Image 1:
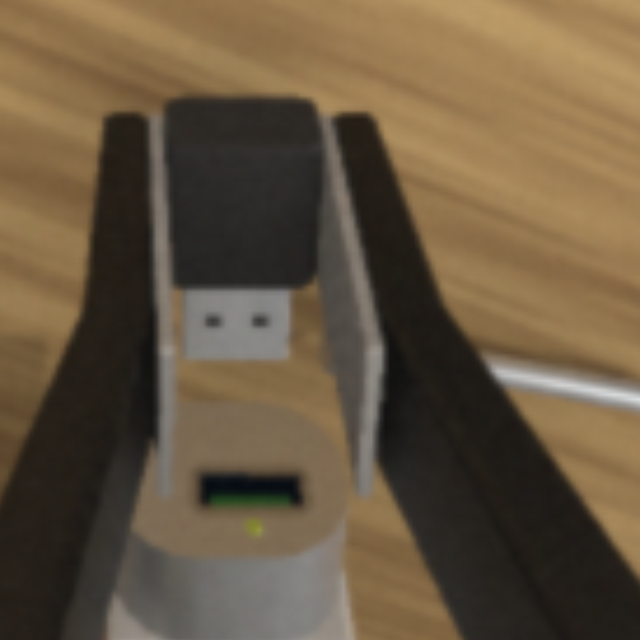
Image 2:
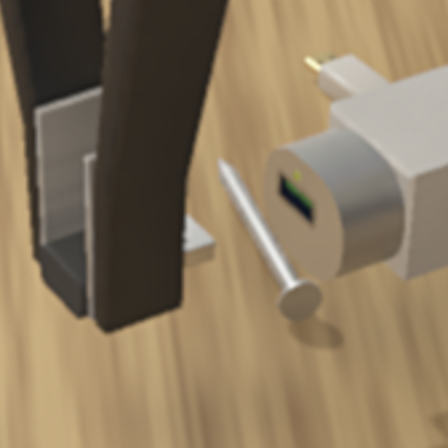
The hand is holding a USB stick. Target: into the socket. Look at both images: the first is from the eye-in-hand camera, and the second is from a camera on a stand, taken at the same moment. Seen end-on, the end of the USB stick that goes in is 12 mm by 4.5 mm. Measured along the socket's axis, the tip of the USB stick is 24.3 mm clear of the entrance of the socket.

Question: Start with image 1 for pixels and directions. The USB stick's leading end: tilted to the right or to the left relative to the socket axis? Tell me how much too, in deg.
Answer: 0°
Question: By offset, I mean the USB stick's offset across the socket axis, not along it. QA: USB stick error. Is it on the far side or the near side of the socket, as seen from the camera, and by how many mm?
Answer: Near side, 1.7 mm
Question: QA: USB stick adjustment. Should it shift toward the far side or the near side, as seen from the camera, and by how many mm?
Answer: Far side, 1.7 mm
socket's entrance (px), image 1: [250, 490]
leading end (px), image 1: [233, 346]
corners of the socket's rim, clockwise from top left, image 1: [197, 473], [299, 473], [304, 508], [199, 507]
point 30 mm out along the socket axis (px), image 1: [259, 298]
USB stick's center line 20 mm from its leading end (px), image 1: [239, 206]
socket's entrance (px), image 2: [296, 198]
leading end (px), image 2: [200, 235]
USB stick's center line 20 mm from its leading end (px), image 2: [111, 265]
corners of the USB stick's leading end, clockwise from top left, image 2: [184, 210], [216, 240], [215, 260], [184, 229]
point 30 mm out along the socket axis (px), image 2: [167, 242]
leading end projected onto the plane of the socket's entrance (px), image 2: [304, 200]
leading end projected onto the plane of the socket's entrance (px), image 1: [227, 499]
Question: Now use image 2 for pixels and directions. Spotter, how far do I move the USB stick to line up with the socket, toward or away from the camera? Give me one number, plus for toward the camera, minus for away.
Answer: -3.2 mm
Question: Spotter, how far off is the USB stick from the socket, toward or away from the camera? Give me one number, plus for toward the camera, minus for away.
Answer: +3.2 mm
